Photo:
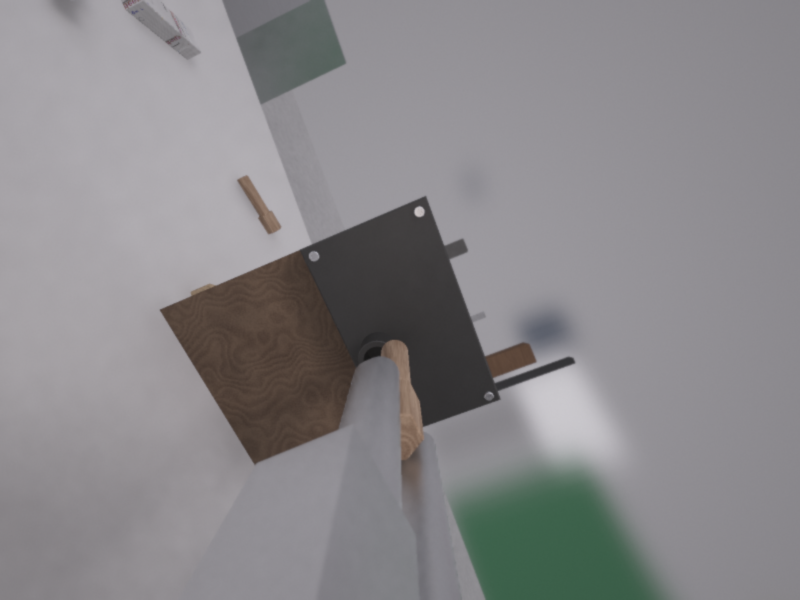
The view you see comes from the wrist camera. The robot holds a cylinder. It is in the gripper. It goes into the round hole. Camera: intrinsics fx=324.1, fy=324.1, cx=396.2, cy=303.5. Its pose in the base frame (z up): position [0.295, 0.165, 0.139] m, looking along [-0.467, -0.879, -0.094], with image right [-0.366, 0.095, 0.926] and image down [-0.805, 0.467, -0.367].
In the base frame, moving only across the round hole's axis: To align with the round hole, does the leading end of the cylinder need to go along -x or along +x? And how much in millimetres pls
0.8 mm -x
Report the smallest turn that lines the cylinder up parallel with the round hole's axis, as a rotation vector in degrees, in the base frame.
[0, 0, 0]
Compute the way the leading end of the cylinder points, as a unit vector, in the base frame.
[-0.25, -0.97, 0.00]
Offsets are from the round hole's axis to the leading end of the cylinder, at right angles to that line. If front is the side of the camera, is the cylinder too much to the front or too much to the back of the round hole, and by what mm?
Too much to the front, 4.8 mm.
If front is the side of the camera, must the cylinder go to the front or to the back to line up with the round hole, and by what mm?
To the back, 4.8 mm.
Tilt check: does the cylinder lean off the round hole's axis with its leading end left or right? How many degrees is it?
0°
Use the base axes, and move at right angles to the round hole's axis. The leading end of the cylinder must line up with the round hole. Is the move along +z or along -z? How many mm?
9.1 mm -z
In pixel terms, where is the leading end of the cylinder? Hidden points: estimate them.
(394,351)
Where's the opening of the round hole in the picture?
(377,359)
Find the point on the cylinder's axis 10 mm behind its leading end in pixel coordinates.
(394,360)
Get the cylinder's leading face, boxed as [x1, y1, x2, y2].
[383, 341, 405, 361]
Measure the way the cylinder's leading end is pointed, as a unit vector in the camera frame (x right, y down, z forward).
[0.00, -0.25, 0.97]
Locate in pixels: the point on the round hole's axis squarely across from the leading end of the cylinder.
(377,359)
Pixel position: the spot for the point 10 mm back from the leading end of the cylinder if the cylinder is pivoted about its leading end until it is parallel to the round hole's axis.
(394,360)
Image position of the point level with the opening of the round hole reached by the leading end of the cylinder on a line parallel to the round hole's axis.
(394,351)
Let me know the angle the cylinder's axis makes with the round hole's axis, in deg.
0
